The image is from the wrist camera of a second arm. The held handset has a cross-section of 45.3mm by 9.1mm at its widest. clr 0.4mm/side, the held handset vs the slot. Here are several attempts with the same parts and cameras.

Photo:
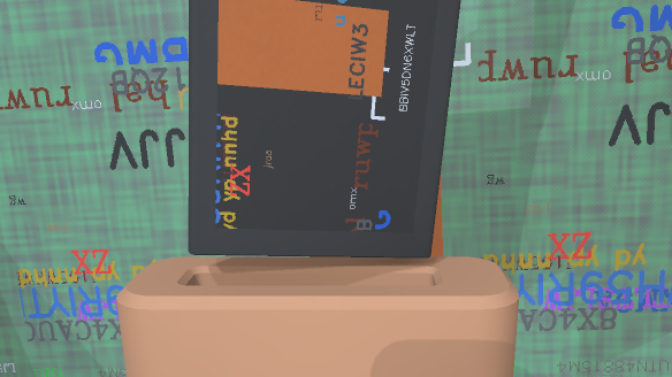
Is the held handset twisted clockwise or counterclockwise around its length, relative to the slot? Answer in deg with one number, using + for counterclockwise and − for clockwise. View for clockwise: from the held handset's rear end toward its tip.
+14

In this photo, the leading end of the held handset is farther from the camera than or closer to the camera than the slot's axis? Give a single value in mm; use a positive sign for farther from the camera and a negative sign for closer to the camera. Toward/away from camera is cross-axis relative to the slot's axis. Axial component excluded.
+3.4

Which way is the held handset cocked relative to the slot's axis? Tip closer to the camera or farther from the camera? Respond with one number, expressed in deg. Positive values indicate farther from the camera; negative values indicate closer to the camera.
0

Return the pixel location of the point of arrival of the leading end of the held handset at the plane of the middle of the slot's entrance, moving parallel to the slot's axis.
(312, 269)

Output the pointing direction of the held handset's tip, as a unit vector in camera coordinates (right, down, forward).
[-0.09, 0.95, 0.31]

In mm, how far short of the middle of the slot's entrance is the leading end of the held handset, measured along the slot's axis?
3.9 mm

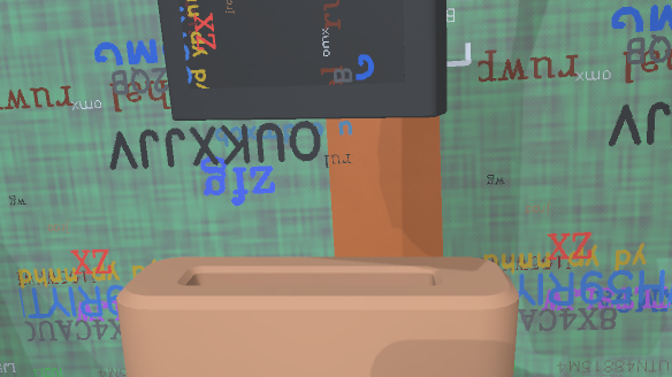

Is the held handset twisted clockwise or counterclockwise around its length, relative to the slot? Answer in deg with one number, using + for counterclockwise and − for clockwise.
-18

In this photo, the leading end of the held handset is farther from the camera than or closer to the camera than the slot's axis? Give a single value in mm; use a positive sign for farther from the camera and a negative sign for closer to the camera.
-7.4

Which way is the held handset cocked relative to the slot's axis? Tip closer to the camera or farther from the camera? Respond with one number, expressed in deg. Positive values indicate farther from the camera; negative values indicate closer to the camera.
-1

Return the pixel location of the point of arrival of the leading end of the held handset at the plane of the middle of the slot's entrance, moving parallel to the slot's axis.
(310, 288)

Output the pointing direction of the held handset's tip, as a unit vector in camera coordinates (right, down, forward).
[0.04, 0.95, 0.31]

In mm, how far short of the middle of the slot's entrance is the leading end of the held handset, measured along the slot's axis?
29.4 mm

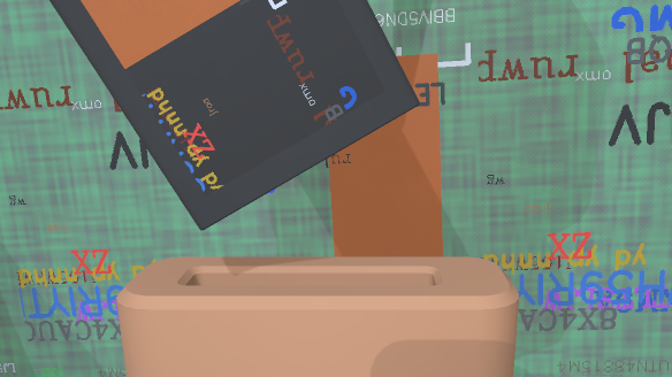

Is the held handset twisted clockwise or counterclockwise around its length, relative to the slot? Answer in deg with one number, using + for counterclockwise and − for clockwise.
+7

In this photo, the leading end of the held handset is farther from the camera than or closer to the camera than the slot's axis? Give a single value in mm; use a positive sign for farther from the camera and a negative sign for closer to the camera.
+4.0

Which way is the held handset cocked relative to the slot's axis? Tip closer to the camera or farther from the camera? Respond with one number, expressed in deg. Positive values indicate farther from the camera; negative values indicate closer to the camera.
-3

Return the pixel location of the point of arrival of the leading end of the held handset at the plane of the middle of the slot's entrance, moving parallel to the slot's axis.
(312, 269)

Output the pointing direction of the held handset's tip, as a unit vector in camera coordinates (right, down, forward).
[0.49, 0.83, 0.29]

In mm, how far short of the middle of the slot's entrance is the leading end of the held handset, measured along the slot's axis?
19.7 mm

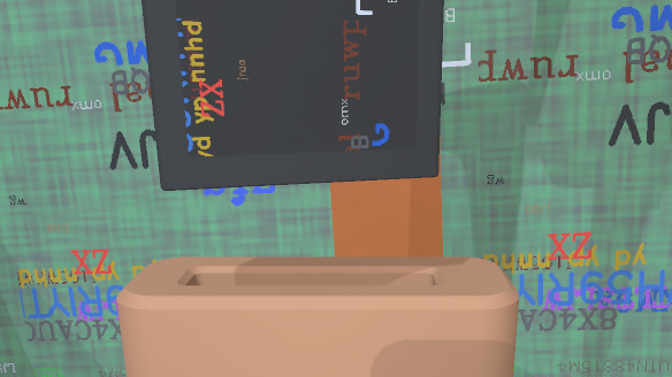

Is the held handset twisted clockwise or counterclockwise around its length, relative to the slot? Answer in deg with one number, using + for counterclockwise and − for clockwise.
+16

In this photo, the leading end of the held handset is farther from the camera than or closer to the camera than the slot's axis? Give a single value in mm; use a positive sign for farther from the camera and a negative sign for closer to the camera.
-8.1

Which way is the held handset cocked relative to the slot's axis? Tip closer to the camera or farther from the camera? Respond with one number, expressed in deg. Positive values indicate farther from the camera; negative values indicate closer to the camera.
0

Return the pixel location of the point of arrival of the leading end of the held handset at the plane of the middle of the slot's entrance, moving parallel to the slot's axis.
(307, 289)

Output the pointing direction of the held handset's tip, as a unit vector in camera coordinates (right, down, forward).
[0.00, 0.94, 0.33]

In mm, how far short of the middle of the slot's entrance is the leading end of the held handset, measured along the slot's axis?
19.4 mm

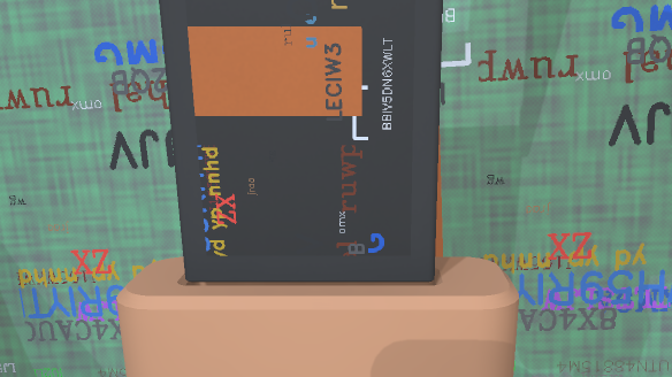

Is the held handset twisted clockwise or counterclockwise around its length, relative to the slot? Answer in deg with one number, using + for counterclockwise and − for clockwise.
0

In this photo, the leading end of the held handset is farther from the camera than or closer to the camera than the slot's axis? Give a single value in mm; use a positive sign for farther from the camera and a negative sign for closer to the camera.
0.0

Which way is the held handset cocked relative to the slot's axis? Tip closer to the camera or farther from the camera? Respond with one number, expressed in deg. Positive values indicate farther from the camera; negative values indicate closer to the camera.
0

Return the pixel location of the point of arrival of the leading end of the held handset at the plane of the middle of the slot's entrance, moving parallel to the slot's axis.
(311, 275)

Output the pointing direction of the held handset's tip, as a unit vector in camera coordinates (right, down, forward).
[0.00, 0.94, 0.33]

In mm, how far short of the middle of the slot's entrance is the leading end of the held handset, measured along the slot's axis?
0.2 mm

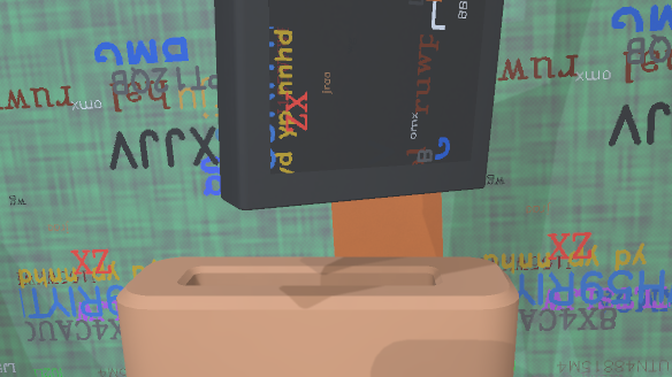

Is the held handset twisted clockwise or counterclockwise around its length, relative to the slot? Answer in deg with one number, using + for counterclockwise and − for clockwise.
+32

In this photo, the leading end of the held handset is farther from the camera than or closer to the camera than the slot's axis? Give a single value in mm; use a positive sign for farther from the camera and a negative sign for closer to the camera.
-12.1

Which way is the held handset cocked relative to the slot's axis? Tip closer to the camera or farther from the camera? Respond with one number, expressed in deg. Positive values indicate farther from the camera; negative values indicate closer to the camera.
+1

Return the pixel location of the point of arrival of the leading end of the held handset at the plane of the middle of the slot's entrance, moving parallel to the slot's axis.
(363, 296)

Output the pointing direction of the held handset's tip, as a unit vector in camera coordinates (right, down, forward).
[-0.04, 0.94, 0.35]

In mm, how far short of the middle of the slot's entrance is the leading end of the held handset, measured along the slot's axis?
17.8 mm

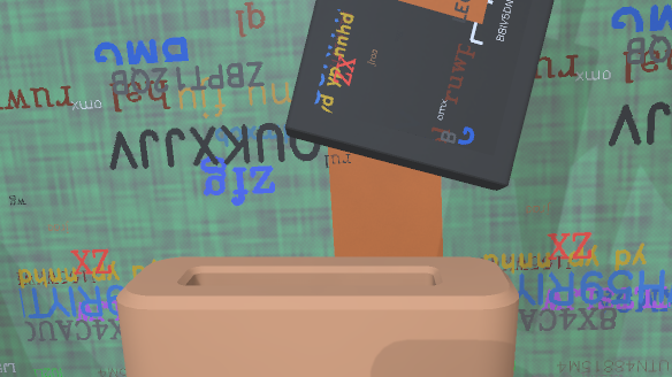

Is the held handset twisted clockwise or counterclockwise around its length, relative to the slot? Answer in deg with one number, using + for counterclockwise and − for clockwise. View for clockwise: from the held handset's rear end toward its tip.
+3

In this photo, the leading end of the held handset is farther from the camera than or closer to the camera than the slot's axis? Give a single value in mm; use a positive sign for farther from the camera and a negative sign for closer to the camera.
+16.2

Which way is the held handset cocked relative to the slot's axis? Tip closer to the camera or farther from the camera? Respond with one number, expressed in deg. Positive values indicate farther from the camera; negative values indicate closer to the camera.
-18

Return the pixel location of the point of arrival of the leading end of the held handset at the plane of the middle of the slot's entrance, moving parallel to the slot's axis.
(394, 251)

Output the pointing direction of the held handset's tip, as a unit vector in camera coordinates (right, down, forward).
[-0.24, 0.97, 0.01]

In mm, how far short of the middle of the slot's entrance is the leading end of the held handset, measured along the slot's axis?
18.8 mm

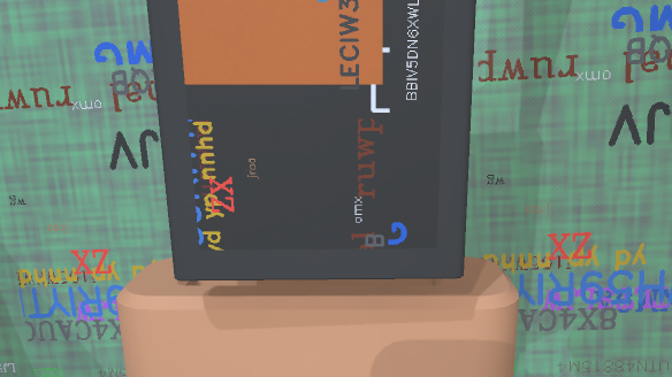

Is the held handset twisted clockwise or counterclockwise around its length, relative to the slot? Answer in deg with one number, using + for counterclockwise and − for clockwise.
+2

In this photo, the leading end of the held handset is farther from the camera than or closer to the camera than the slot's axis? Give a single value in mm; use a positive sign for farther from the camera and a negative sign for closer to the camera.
-16.3

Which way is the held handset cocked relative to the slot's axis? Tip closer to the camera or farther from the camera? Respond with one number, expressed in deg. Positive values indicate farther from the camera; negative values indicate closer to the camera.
0

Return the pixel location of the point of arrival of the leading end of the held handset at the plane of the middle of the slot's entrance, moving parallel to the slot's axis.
(321, 305)

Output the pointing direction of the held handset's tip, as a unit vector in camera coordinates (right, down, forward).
[0.00, 0.94, 0.33]

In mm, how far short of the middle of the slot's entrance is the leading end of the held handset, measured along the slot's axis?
5.9 mm
